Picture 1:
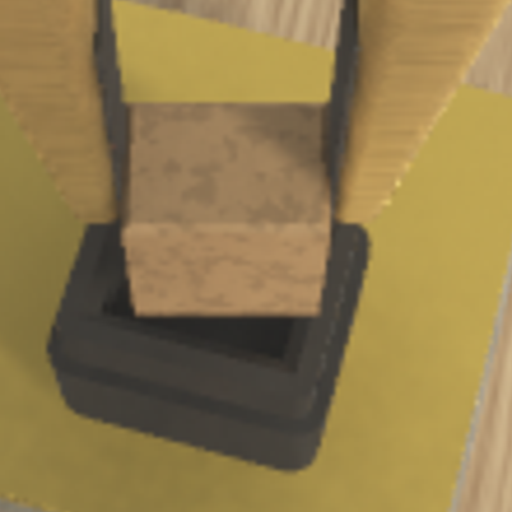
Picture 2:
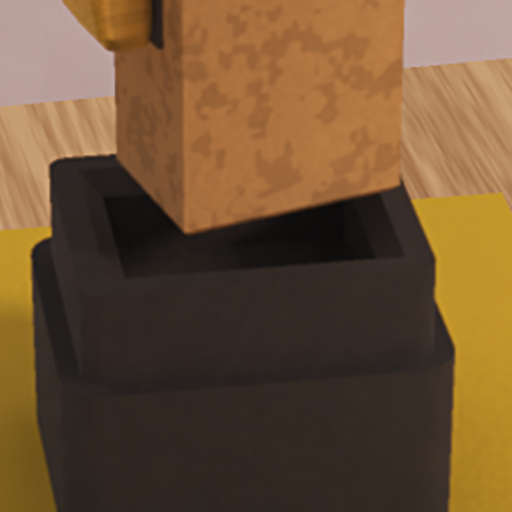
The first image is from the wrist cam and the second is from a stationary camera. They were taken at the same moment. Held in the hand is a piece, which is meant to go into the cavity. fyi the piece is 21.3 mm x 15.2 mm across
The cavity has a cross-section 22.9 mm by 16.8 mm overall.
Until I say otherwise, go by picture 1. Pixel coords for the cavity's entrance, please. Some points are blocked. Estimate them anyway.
(210, 267)
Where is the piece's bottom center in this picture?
(226, 256)
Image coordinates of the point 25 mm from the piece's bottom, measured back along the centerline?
(226, 164)
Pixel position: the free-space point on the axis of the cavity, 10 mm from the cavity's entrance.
(209, 234)
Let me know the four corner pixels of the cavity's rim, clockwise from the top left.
(139, 184), (319, 229), (283, 355), (99, 306)
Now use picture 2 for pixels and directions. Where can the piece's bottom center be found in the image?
(257, 178)
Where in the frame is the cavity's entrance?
(238, 212)
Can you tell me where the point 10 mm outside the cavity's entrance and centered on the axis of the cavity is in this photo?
(238, 114)
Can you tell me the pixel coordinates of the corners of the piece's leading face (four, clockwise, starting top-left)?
(127, 167), (322, 126), (388, 190), (189, 234)
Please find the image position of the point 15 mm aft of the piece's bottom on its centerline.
(257, 29)
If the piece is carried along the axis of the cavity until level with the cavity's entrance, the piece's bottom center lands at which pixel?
(257, 206)
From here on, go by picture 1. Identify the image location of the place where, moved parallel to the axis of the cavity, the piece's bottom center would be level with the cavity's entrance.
(226, 265)
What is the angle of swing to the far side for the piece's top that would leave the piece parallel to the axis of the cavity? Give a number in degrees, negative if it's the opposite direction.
0.0
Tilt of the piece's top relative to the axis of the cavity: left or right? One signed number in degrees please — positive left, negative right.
0.0
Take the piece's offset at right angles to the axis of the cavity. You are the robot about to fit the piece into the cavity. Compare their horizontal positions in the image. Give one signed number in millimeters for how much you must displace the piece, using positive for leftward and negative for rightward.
+2 mm
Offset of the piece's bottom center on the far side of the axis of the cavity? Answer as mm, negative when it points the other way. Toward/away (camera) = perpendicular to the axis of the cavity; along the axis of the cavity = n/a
0
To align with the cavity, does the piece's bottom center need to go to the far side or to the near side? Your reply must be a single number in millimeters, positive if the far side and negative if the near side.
0
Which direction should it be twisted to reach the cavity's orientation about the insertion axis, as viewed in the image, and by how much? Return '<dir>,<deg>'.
clockwise,15.7
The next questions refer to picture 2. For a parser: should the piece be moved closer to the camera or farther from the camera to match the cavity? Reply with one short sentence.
It should be moved closer to the camera.
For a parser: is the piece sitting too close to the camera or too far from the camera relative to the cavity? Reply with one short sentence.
It is too far from the camera.
